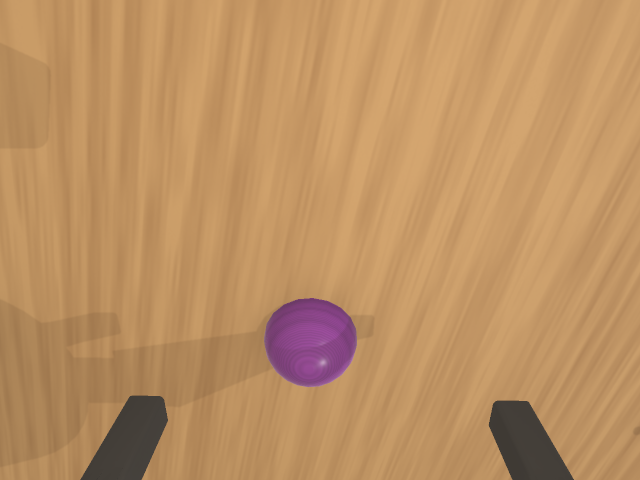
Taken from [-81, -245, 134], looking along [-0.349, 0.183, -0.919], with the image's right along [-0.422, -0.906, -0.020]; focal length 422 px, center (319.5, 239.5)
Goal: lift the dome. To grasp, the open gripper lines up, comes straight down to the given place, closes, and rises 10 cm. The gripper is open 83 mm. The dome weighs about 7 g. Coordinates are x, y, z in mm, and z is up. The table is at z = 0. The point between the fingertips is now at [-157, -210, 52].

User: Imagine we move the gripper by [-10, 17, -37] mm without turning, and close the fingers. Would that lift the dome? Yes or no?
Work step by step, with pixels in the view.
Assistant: Open fingertips: [179, 361] and [413, 364]
Their height above the table: 14 mm
Way in: clear.
The fingers overlap it by 3 mm from their tips.
They meet a corner or a slope.
That's too steep for friction to hold.
Answer: No
